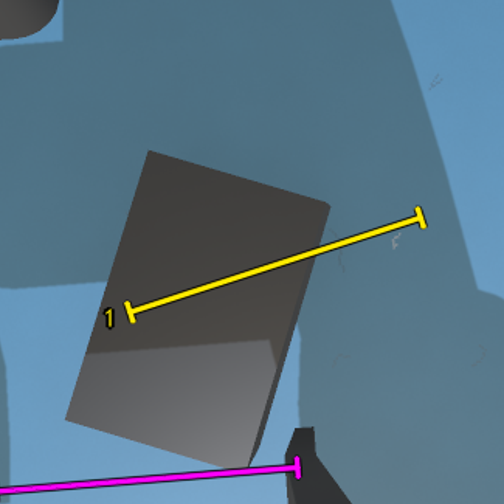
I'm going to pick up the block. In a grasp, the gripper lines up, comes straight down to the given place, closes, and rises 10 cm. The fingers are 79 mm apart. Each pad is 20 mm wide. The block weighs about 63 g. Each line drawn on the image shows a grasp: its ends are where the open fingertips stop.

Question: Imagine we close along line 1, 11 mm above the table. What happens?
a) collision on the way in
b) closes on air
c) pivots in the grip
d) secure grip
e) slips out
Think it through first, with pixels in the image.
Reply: Open fingertips: (130, 312) and (420, 217)
Way in: a finger hits the block at (124, 357).
Answer: a
